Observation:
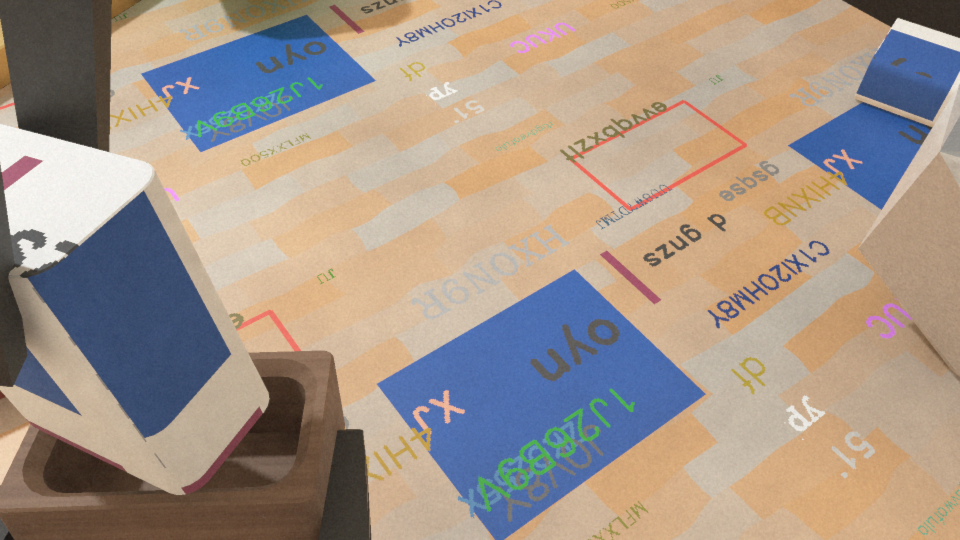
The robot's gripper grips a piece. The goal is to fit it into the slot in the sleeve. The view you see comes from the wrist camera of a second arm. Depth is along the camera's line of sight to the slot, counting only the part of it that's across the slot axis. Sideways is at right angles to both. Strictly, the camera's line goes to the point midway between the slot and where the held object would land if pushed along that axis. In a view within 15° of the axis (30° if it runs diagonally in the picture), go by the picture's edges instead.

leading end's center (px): [147, 406]
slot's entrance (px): [177, 422]
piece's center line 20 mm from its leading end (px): [81, 311]
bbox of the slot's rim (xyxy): [38, 368, 302, 484]
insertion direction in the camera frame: [0.00, 0.76, 0.65]
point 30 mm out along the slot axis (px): [118, 266]
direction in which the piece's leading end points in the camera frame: [0.13, 0.71, 0.69]
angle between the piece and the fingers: 22°
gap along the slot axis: 5.9 mm
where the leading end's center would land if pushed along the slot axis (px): [158, 432]
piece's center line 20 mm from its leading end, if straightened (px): [105, 301]

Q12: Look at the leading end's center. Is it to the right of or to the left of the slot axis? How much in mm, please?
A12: 2.9 mm left

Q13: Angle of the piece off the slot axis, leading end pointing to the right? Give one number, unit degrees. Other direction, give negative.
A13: 8

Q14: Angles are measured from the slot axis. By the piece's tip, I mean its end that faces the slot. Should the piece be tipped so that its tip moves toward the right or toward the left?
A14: Its tip should move toward the left.

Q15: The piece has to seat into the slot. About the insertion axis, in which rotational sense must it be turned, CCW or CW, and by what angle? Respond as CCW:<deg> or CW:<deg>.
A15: CCW:30

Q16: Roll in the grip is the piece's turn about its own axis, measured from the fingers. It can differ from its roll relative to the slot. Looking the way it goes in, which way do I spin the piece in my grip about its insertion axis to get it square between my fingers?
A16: Counterclockwise

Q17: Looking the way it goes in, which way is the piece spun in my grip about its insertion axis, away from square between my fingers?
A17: Clockwise

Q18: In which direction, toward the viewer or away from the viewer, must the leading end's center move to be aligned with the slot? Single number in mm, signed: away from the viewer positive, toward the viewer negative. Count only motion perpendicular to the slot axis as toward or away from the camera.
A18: 0.6

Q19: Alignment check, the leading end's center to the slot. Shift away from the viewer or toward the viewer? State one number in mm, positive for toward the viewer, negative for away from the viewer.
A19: -0.6

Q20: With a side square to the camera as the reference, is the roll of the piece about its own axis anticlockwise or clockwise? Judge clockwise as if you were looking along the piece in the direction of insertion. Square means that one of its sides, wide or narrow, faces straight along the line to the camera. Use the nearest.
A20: anticlockwise
